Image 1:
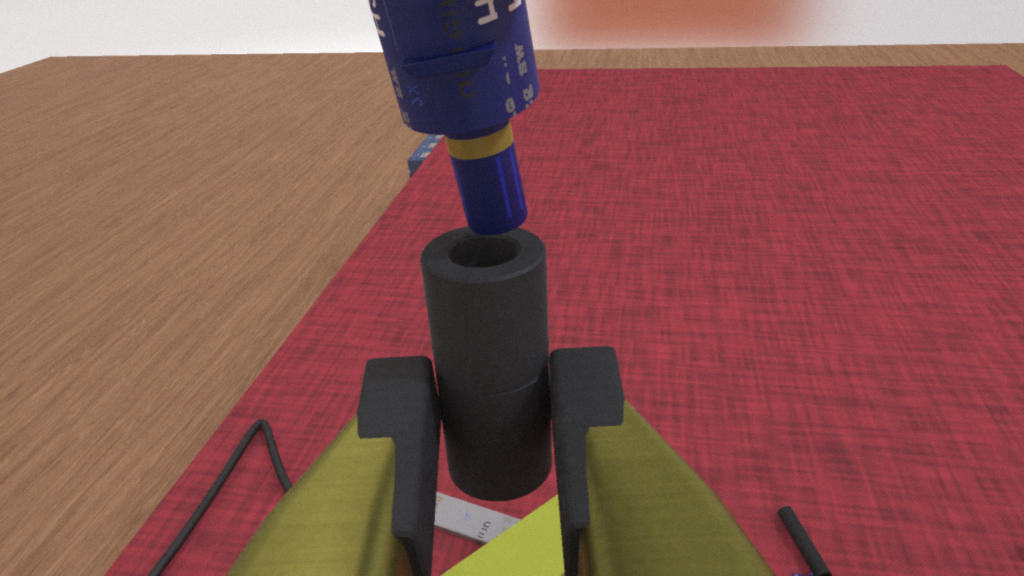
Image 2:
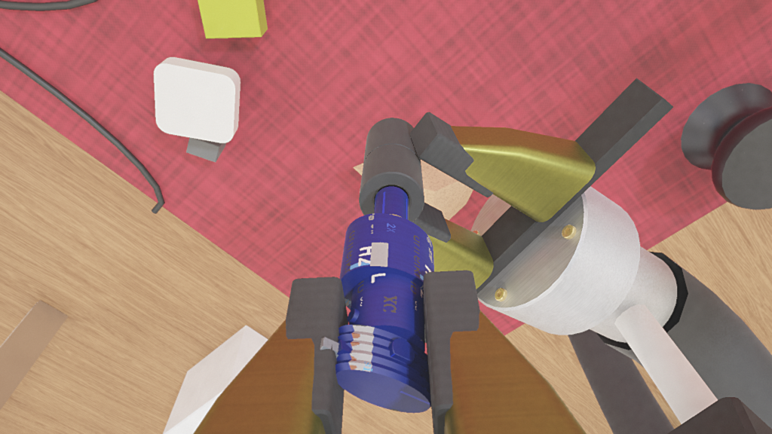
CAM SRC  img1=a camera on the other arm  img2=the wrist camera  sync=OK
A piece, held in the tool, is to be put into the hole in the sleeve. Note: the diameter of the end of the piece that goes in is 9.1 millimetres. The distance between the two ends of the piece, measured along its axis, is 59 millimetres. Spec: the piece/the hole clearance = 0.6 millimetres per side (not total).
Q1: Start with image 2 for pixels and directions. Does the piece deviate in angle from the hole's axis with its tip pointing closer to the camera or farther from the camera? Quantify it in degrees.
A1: 9° closer
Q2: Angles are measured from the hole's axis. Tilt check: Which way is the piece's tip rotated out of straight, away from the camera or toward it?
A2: The tip is rotated 9° toward the camera.
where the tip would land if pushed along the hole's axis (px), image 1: x=499, y=243
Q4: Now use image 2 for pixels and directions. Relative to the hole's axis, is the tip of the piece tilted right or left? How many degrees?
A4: 1° right
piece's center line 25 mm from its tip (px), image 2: x=389, y=263
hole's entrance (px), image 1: x=483, y=249
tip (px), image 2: x=391, y=199
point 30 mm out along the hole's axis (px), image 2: x=390, y=264
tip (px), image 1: x=498, y=220
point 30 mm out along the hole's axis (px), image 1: x=465, y=36
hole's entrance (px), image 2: x=391, y=201
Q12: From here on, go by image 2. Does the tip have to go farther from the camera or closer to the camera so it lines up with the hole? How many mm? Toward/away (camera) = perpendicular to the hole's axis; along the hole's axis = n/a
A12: 3.0 mm farther
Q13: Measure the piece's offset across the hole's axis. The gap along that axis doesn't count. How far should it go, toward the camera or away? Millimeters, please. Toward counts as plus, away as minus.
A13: -3.0 mm
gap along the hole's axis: 3.8 mm
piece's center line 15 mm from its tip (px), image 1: x=476, y=124
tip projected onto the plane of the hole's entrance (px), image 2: x=391, y=192
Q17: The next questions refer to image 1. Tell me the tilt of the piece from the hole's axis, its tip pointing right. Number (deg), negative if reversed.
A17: 8
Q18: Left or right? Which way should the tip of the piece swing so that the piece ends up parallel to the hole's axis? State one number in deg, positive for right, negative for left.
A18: -8
